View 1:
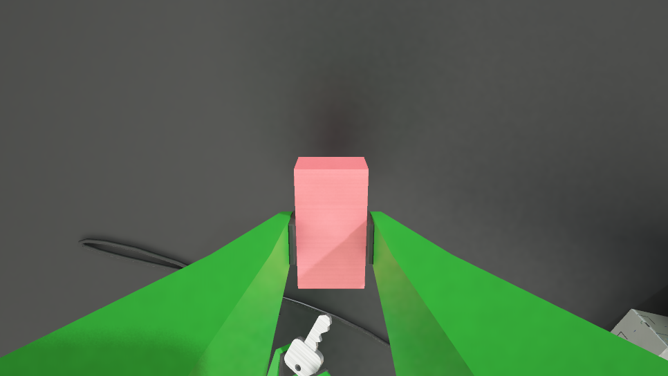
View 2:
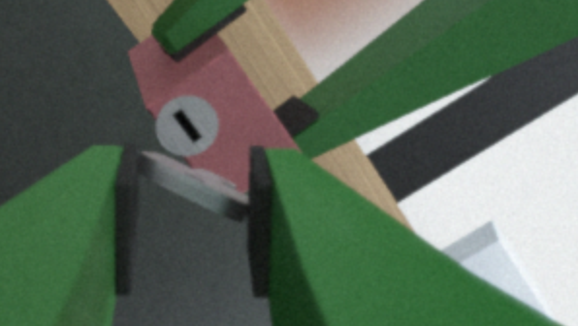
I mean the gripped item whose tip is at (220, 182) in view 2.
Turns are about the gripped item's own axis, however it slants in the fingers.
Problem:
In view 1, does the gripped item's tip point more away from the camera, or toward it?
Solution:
toward
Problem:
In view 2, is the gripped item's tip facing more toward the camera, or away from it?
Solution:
away
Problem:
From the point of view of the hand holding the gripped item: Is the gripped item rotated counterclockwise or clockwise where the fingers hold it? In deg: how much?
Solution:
clockwise, 25°
